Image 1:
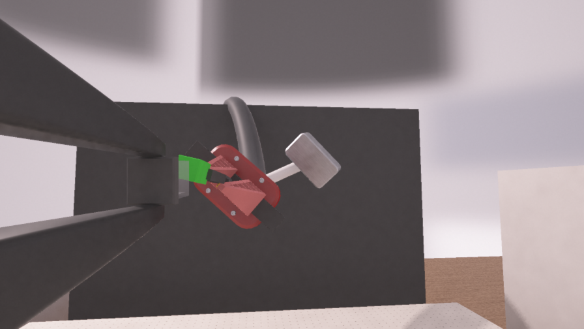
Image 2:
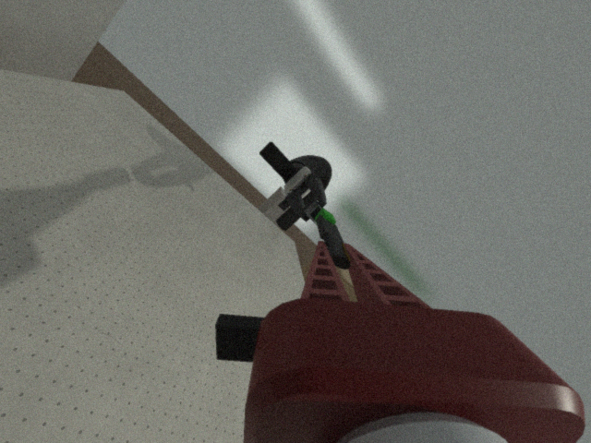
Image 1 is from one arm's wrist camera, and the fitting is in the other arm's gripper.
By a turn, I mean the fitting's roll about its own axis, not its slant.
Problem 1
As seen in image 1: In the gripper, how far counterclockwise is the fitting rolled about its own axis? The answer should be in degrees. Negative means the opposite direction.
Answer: 28

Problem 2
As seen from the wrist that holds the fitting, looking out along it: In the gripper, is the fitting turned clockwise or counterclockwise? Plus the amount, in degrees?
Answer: clockwise, 28°

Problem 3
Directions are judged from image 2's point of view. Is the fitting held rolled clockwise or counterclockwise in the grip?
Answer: clockwise
